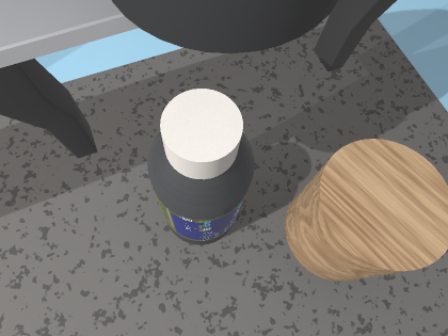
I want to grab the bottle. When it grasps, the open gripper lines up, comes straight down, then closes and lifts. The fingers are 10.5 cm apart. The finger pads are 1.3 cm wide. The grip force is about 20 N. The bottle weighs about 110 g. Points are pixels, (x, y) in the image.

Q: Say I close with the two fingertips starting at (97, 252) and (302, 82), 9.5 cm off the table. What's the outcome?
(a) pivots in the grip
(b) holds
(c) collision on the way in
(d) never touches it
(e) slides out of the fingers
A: b
